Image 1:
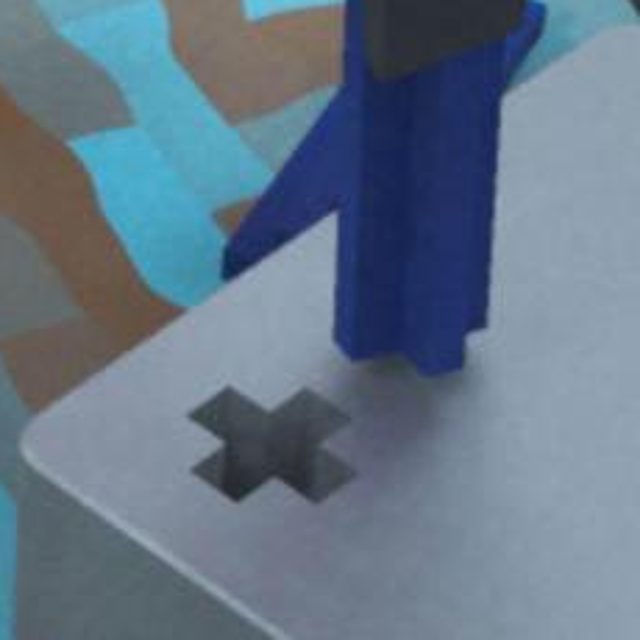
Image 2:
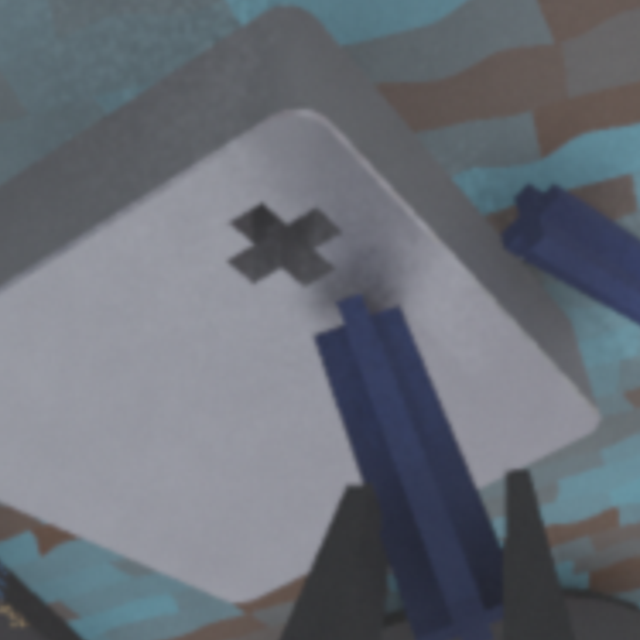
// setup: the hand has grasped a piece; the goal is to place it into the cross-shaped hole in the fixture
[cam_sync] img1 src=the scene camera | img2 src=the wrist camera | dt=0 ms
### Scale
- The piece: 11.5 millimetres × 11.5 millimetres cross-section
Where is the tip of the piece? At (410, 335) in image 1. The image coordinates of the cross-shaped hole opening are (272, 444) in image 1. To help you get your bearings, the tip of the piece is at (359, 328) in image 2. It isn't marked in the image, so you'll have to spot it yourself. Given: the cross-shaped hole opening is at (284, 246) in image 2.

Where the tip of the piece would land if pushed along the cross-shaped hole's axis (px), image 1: (407, 354)
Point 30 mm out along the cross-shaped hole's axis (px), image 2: (299, 452)
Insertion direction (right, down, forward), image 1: [-0.06, 0.69, 0.72]
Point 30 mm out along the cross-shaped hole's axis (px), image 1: (305, 131)
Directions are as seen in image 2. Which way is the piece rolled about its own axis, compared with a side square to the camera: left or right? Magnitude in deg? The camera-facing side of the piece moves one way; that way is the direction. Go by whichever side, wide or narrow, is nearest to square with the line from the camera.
0°
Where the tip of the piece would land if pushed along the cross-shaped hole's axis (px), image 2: (358, 316)
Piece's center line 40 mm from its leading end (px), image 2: (460, 592)
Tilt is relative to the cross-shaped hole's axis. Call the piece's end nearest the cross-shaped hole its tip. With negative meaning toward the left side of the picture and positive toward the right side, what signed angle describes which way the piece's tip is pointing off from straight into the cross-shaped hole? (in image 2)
-10°
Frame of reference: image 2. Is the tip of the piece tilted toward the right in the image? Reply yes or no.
no
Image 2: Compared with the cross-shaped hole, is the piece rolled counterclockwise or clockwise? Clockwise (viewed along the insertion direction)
Clockwise
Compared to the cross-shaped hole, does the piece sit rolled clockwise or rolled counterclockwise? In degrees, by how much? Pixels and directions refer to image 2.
Clockwise, 23°
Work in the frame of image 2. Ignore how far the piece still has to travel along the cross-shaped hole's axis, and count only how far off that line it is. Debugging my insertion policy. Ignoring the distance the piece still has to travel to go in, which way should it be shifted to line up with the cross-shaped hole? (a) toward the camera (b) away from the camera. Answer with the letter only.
a
